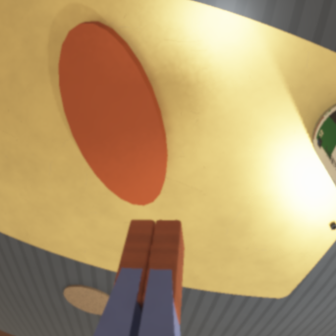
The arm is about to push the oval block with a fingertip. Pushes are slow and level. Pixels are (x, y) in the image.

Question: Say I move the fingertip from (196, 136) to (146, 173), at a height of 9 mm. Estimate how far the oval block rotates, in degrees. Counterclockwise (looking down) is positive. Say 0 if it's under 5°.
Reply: -20
